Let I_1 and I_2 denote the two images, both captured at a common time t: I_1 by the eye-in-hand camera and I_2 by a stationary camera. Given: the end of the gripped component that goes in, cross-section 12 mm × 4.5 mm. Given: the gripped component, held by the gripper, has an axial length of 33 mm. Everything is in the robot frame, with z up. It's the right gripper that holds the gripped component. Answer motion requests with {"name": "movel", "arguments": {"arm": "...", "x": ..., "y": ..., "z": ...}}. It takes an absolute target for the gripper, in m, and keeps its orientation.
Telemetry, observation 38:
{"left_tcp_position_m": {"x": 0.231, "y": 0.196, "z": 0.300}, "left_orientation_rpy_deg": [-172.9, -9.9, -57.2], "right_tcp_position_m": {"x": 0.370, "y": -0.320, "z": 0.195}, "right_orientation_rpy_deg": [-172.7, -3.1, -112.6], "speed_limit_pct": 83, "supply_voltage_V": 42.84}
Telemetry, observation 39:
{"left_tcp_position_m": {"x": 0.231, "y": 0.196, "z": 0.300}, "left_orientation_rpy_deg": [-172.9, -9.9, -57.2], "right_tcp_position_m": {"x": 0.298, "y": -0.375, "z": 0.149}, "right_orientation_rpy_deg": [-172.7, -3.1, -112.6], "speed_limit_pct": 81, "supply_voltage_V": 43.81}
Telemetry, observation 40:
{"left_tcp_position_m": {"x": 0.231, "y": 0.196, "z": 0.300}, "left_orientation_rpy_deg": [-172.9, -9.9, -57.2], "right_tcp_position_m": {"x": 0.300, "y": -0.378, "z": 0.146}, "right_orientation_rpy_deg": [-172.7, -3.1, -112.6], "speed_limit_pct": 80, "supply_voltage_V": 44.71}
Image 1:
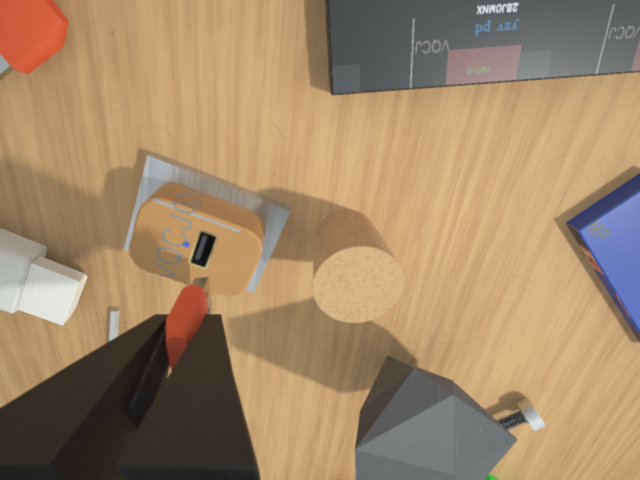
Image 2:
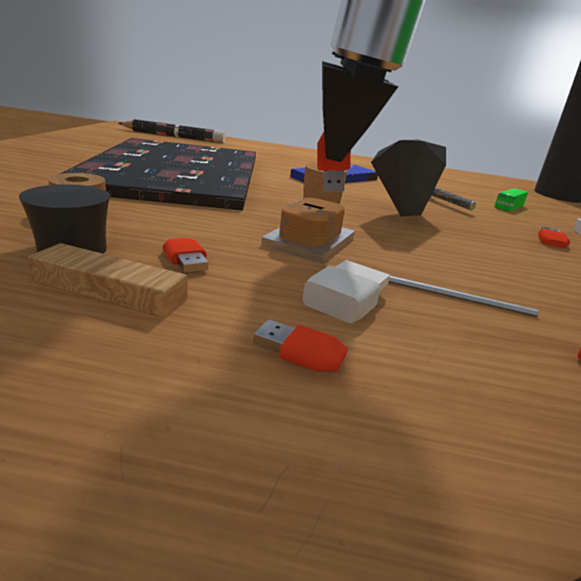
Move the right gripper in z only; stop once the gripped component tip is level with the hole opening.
{"name": "movel", "arguments": {"arm": "right", "x": 0.300, "y": -0.378, "z": 0.136}}
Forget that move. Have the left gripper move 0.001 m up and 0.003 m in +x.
{"name": "movel", "arguments": {"arm": "left", "x": 0.234, "y": 0.196, "z": 0.301}}
